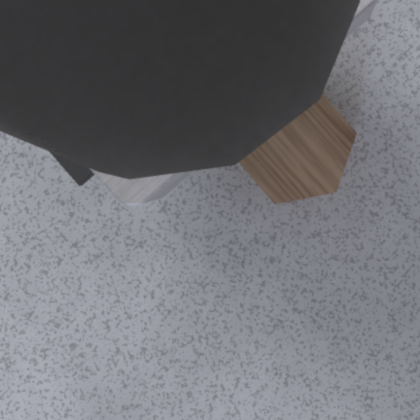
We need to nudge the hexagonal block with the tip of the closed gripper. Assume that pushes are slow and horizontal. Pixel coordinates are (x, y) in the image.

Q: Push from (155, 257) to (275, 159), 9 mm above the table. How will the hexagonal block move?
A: It slides along with almost no turn.
